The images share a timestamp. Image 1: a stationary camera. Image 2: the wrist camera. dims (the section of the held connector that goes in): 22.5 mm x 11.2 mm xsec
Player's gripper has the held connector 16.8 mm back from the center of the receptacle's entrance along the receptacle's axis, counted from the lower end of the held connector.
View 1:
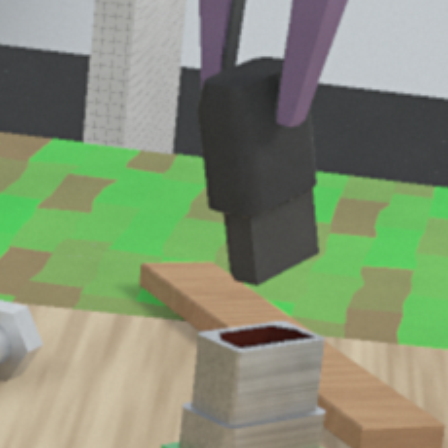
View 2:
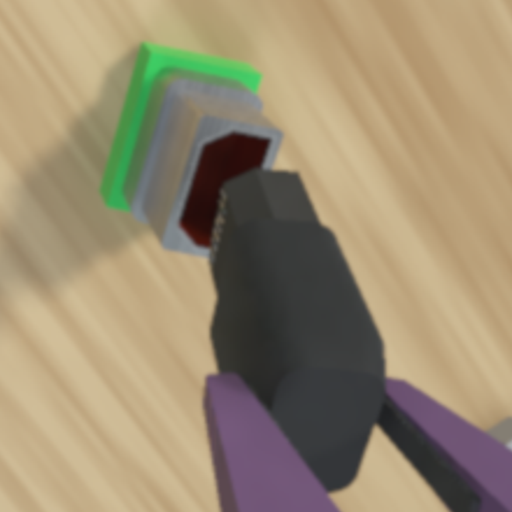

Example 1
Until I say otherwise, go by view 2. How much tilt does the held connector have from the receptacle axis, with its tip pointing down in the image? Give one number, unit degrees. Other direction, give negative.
-11.6
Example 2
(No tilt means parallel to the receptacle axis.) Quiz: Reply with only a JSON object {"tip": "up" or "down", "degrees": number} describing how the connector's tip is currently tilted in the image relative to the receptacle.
{"tip": "up", "degrees": 11.6}
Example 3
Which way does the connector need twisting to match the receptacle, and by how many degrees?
Clockwise, 9.9°
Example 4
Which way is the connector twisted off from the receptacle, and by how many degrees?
Counterclockwise, 9.9°
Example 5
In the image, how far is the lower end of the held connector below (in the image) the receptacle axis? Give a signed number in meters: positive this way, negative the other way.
-0.0004
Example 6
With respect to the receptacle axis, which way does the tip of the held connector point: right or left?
right
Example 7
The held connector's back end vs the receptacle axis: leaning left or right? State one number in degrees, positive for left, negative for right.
5.3
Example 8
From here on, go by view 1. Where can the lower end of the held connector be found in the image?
(270, 266)
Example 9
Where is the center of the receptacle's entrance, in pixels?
(261, 336)
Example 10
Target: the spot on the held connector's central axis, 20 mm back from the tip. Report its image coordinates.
(261, 184)
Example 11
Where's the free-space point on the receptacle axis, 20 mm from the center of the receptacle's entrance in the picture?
(270, 253)
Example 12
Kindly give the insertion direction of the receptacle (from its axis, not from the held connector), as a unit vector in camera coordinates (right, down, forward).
[-0.09, 0.93, 0.34]
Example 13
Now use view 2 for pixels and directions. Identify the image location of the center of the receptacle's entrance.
(221, 191)
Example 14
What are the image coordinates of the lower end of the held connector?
(249, 225)
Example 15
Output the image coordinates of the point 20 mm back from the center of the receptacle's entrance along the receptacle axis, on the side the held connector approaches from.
(255, 234)
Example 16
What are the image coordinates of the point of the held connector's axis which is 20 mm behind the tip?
(274, 301)
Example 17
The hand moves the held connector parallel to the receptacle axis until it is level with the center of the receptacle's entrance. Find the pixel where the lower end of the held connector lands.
(220, 189)
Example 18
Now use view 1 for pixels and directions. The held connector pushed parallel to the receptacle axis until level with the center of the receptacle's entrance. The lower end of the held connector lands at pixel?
(262, 335)
